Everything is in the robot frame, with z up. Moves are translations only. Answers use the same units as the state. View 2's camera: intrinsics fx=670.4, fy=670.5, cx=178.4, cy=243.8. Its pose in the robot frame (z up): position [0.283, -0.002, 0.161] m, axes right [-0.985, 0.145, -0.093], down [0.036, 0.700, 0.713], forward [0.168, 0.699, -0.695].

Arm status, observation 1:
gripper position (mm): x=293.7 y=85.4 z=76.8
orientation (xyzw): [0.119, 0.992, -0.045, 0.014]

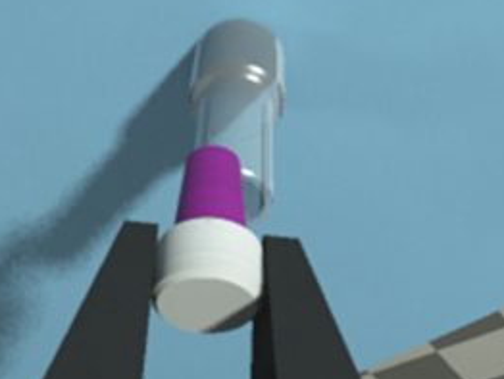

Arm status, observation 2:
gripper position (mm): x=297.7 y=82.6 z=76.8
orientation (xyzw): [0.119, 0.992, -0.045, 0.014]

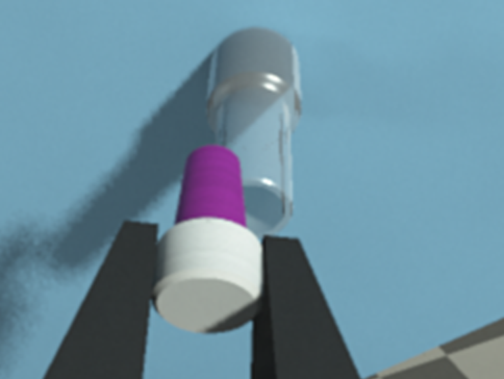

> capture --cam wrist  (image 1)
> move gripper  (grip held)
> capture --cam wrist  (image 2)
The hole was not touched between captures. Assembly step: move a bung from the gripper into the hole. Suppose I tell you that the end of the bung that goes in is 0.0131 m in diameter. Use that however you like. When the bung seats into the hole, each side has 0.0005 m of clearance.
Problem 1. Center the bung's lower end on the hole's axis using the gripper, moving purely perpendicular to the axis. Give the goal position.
x=291.4 y=96.9 z=76.8
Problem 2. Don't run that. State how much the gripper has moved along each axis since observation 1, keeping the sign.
x=4.0 y=-2.8 z=0.0
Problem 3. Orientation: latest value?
[0.119, 0.992, -0.045, 0.014]
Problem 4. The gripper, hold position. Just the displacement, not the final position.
x=0.0 y=0.0 z=0.0
